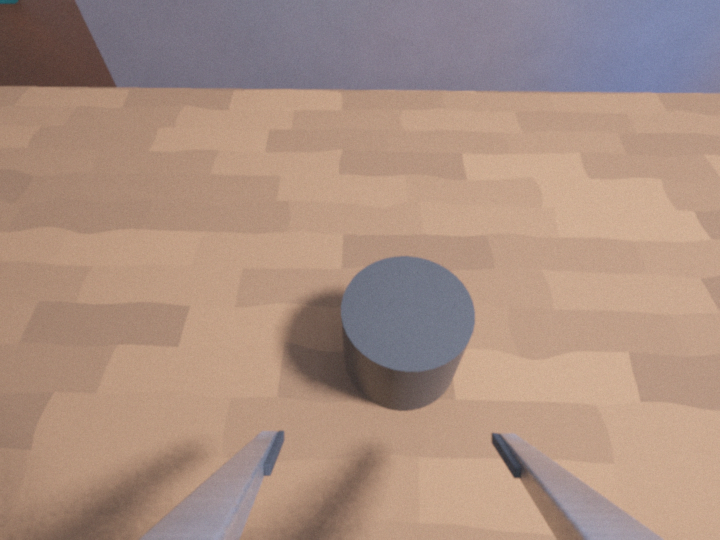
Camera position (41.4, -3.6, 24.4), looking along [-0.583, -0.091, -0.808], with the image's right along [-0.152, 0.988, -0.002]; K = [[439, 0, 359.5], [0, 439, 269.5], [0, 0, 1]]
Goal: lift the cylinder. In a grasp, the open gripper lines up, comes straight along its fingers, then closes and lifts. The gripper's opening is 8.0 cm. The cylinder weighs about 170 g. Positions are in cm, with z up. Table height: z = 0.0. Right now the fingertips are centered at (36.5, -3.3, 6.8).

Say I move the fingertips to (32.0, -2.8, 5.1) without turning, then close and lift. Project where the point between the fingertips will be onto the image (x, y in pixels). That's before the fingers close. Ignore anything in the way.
(405, 352)

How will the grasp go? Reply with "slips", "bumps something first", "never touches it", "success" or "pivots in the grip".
slips

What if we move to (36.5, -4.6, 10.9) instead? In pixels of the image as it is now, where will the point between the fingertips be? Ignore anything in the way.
(353, 393)

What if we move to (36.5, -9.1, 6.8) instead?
(243, 413)
